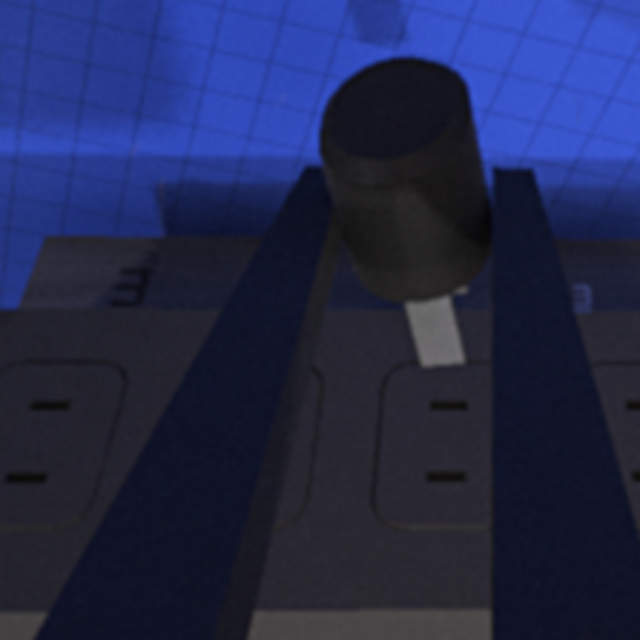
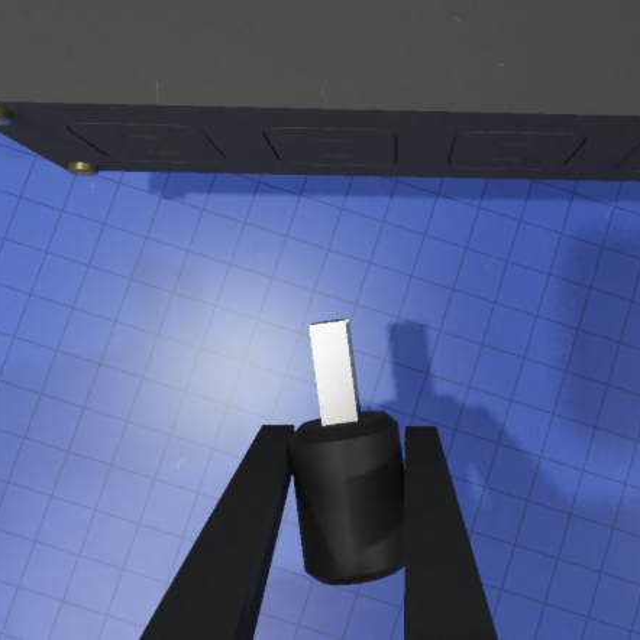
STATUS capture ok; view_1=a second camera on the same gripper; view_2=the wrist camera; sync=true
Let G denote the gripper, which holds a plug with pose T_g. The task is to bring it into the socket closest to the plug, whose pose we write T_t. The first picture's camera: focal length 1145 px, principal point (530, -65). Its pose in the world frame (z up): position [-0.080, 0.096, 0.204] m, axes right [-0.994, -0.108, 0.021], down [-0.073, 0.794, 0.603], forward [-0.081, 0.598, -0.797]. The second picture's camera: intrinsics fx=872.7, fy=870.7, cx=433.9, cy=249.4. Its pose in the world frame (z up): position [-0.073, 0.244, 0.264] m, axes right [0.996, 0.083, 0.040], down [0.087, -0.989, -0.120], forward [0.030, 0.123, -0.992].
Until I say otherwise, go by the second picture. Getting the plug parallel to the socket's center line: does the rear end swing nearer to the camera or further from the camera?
nearer

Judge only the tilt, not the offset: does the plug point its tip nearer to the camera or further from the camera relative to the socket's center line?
nearer

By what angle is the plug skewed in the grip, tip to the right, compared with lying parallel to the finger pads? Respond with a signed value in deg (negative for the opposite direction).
-9

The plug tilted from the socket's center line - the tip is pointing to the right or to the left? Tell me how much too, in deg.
left, 9 deg

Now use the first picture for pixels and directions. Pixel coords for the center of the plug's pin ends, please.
(445, 325)

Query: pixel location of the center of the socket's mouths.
(447, 440)

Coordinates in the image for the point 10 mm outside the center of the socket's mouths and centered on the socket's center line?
(447, 407)

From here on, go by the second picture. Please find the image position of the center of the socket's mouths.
(334, 148)

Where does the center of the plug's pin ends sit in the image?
(329, 320)

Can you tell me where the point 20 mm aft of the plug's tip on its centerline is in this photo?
(343, 427)

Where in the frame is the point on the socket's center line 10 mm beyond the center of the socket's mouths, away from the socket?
(332, 199)

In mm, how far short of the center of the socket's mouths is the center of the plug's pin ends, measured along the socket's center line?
32.8 mm

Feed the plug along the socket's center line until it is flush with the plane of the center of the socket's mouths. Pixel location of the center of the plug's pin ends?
(334, 148)

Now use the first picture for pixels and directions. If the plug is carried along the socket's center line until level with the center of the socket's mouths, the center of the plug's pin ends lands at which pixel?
(447, 439)

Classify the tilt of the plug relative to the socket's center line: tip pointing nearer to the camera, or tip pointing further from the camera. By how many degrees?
nearer, 4 deg
